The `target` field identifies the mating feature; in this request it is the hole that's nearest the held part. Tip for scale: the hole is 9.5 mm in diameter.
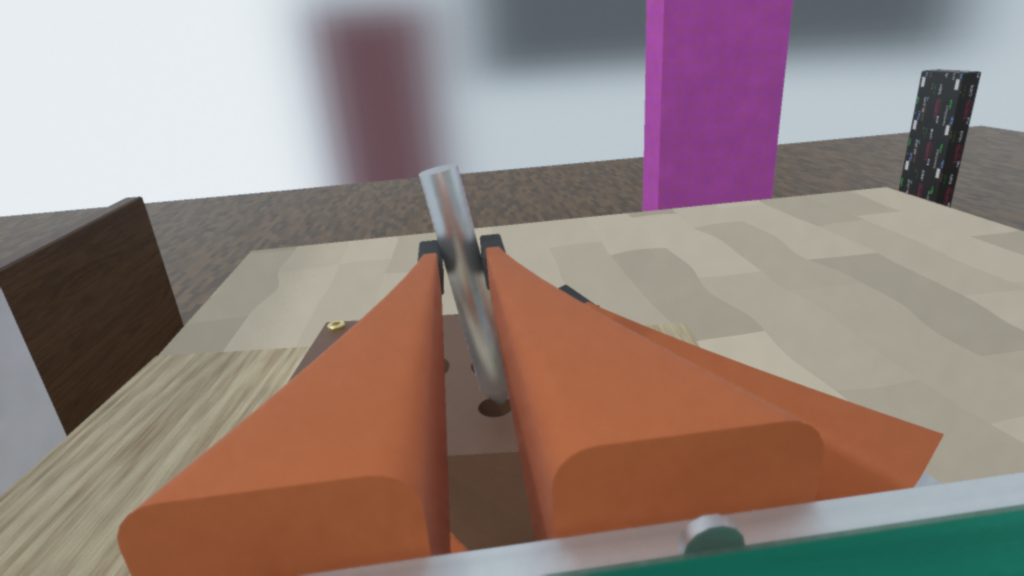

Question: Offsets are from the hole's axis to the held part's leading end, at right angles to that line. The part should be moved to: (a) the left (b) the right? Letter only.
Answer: a
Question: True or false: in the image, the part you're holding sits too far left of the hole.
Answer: False
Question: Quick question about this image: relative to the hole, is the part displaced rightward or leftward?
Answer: It's displaced rightward.
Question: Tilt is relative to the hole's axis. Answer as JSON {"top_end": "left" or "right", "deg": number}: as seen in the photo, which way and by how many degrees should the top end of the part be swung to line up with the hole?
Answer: {"top_end": "right", "deg": 9}
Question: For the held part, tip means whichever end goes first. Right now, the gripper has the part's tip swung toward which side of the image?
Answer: Right
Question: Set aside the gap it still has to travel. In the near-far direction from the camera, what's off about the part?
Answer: It's too near the camera.
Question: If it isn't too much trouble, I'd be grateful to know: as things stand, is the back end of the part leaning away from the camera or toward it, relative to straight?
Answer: Away
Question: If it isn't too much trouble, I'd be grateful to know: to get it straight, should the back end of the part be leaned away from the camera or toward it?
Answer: Toward
